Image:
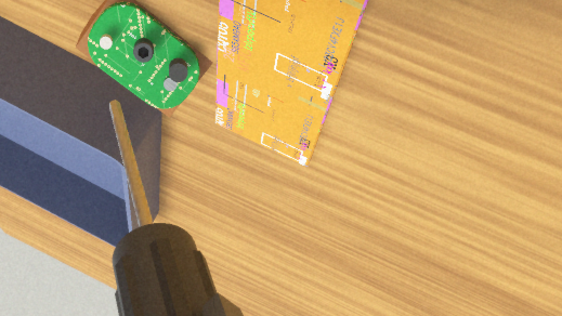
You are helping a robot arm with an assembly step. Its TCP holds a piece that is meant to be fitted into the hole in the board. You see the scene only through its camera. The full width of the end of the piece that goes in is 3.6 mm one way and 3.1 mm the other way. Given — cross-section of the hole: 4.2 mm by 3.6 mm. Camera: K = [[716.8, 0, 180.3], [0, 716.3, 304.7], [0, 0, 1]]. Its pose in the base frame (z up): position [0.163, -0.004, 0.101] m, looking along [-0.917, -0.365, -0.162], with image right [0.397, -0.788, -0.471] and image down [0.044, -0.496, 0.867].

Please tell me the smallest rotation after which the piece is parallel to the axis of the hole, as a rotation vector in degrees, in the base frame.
[-9, 1, 11]
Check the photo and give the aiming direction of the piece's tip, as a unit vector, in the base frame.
[-0.75, 0.24, -0.62]
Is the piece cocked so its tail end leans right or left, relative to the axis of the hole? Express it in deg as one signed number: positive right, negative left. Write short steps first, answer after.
Tip at (114, 104)
50 mm back along its center line: (139, 200)
If it were straight, that would be at (102, 174)
The difference has a component of 40.9 px right
At about 3.94 px/mm, that's 40.9 / 3.94 = 10.4 mm
Its tail end leans asin(10.4 / 50) = 12° that way, so its tip points left
So: 12
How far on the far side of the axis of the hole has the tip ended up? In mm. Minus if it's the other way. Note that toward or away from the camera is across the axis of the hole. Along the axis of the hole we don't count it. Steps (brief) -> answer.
Tip at (114, 104), hole at (143, 52)
Gap along the axis ≈ 38.6 mm
Pushed straight in, it lands at (121, 66)
Its miss has a component of 17.2 px farther from the camera
Scale that way ≈ 2.88 px/mm
Offset = 17.2 / 2.88 = 6.0 mm
So: 6.0
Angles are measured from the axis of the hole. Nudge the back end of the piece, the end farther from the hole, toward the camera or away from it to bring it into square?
Toward the camera
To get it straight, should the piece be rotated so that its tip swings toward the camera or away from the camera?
Away from the camera
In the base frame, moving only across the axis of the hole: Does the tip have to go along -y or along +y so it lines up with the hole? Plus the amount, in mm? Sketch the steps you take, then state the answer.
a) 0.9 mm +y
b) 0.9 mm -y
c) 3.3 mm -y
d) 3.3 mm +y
Move right ≈ 7.0 mm, along [0.29, -0.88, -0.36]
Move farther from the camera ≈ -6.0 mm, along [-0.56, -0.47, 0.69]
y: 7.0 × -0.88 + -6.0 × -0.47 = -3.3 mm
So: c
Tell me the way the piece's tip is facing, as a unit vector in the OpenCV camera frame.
[-0.20, -0.69, 0.70]
